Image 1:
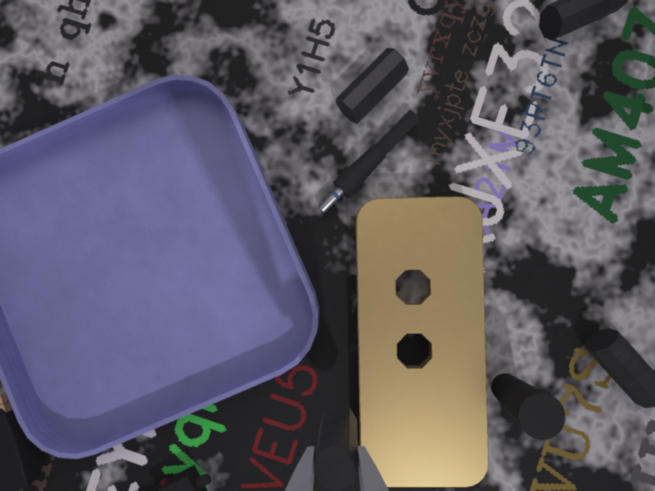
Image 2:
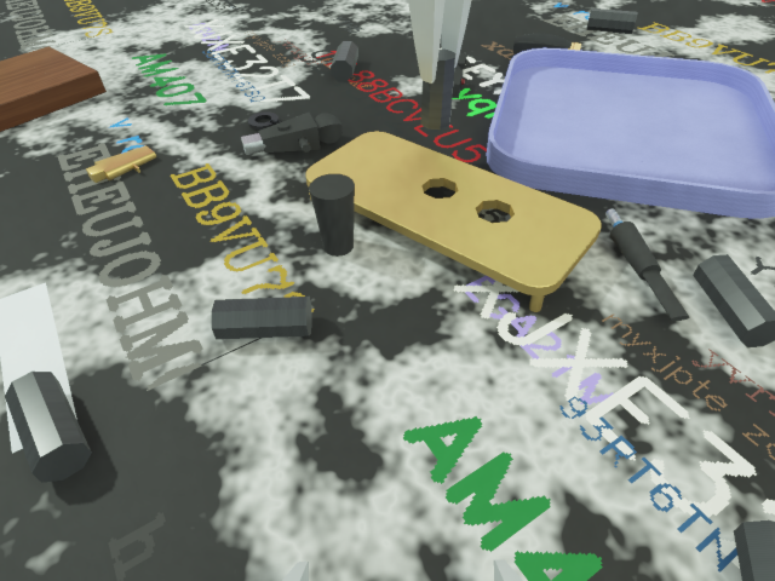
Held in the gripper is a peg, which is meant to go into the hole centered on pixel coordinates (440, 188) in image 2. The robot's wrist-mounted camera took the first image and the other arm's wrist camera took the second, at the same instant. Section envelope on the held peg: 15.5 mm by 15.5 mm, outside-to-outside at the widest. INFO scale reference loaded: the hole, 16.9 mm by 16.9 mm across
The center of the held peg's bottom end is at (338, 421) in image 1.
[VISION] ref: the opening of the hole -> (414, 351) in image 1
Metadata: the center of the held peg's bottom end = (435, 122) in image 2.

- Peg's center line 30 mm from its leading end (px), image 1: (336, 458)
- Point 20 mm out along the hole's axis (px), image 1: (424, 363)
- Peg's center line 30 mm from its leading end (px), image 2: (439, 67)
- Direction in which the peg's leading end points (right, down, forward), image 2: [0.00, 0.75, 0.67]
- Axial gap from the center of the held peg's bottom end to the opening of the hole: 10 mm
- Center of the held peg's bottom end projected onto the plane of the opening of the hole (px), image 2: (434, 138)
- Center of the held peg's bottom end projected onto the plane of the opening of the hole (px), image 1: (338, 412)
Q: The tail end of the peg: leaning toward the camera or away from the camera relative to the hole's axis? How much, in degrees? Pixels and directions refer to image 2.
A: Away, 1.9 deg
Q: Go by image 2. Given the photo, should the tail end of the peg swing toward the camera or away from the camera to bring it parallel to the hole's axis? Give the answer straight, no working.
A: Toward
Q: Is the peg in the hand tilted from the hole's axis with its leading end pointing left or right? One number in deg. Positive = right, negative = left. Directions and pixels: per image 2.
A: -1.2
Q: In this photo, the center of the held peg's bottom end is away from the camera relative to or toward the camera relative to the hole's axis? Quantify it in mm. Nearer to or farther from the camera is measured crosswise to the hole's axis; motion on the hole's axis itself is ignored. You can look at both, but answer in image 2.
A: Away, 47 mm
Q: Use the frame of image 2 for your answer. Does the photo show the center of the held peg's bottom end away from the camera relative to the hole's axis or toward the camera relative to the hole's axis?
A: Away
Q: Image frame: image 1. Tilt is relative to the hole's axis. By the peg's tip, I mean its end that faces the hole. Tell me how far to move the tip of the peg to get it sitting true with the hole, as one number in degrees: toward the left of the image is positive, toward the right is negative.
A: 2.2°
